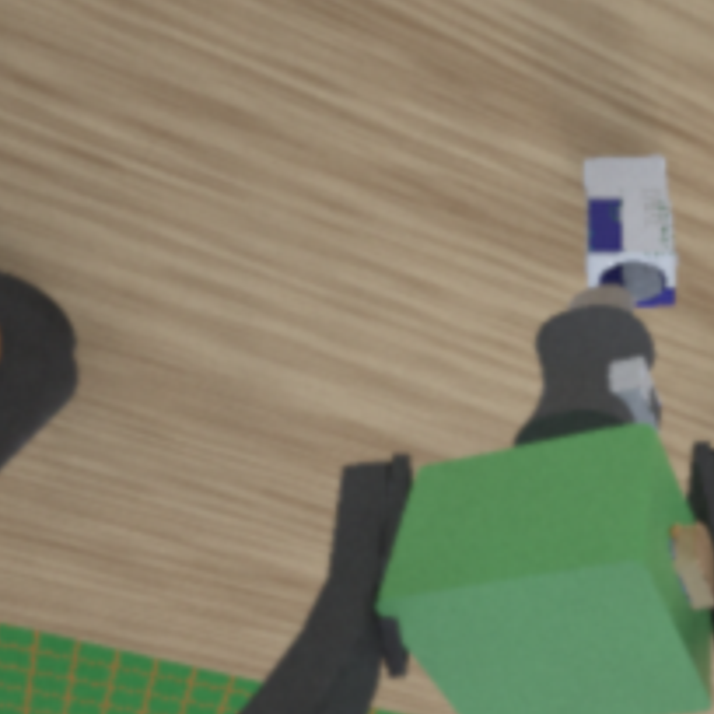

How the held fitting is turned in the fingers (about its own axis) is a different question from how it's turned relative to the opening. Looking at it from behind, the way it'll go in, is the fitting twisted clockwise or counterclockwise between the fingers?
counterclockwise
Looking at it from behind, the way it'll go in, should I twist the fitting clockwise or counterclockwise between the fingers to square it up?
clockwise
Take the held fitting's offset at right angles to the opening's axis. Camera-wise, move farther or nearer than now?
Farther
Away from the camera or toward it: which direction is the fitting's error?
Toward the camera.
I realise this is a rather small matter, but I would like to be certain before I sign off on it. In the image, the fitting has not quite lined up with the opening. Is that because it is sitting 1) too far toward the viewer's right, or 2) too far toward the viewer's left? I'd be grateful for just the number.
2
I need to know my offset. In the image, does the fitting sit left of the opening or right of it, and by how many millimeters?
Left of it, 4.7 mm
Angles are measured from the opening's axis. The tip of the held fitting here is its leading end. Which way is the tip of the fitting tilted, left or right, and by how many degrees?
Right, 6.0 degrees
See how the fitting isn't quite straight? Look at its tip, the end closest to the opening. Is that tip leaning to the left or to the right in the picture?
Right
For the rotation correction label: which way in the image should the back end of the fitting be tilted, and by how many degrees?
Right, 6.0°
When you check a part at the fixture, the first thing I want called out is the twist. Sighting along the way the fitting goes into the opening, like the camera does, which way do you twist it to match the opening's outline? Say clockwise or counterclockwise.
clockwise
